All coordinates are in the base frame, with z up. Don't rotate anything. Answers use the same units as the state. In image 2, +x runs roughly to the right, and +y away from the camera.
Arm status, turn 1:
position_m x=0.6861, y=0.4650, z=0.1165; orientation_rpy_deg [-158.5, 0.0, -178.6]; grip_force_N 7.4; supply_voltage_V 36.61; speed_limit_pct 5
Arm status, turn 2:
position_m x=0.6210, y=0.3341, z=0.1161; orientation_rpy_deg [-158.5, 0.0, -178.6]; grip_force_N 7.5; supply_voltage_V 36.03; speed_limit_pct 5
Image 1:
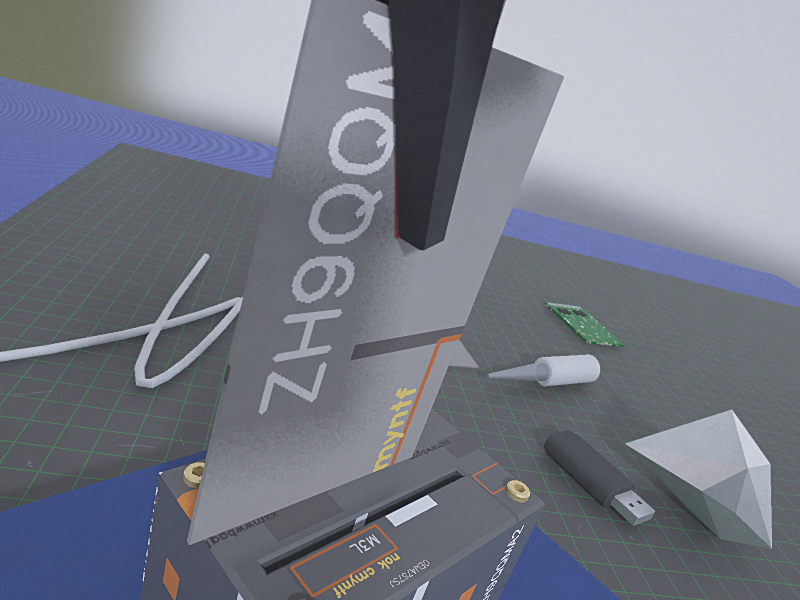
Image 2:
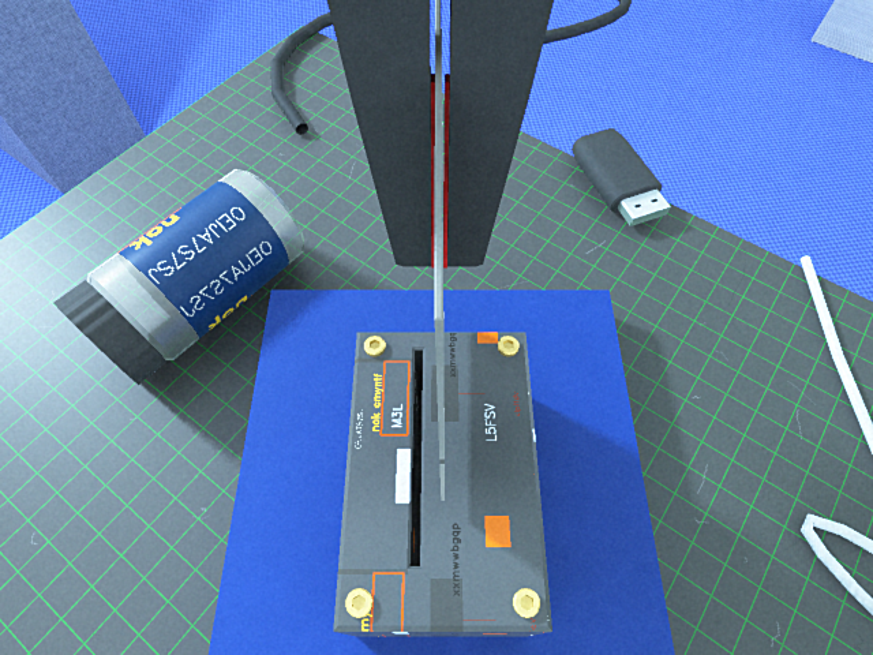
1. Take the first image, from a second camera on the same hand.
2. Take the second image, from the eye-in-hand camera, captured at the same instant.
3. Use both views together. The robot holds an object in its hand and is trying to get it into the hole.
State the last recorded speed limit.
5%

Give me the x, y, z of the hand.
x=0.6210, y=0.3341, z=0.1161

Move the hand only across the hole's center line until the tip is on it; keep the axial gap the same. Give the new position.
x=0.6150, y=0.3212, z=0.1161

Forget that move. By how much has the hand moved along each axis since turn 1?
x=-0.0651, y=-0.1309, z=-0.0004
